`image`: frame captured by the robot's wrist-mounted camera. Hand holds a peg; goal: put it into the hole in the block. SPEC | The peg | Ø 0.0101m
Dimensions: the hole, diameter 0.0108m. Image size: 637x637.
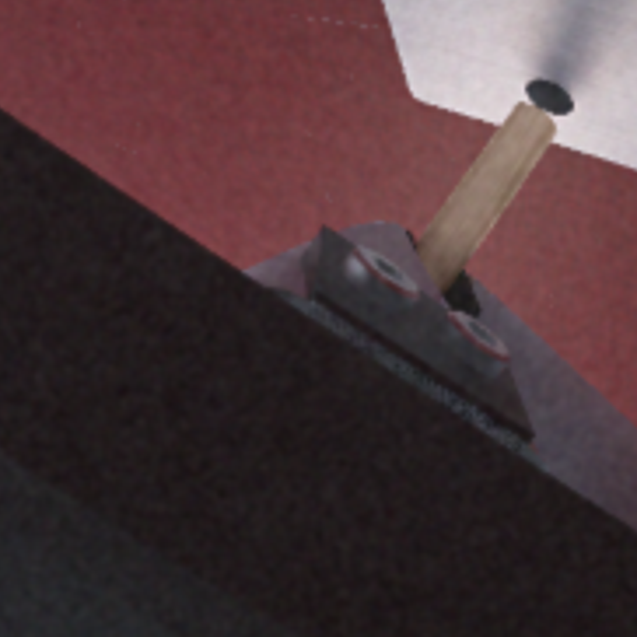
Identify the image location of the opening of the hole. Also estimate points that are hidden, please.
(549, 97)
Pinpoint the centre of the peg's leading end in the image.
(536, 119)
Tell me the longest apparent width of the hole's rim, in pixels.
53
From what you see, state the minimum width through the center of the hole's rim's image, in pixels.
29
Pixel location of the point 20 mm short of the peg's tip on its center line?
(482, 195)
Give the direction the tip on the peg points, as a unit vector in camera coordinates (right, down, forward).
[0.61, -0.78, 0.15]
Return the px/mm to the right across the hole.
4.9
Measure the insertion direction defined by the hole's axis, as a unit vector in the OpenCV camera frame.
[0.52, -0.80, 0.30]
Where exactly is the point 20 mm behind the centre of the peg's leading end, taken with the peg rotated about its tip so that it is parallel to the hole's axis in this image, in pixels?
(494, 197)
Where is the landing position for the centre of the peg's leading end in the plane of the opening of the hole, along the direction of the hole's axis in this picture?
(545, 100)
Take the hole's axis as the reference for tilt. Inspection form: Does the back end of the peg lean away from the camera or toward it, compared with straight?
The back end leans 8° away from the camera.
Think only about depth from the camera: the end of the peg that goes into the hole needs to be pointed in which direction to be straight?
Away from the camera
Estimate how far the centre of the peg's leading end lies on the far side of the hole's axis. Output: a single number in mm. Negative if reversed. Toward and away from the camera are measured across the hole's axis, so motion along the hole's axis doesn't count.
1
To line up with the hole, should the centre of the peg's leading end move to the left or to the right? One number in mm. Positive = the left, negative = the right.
0
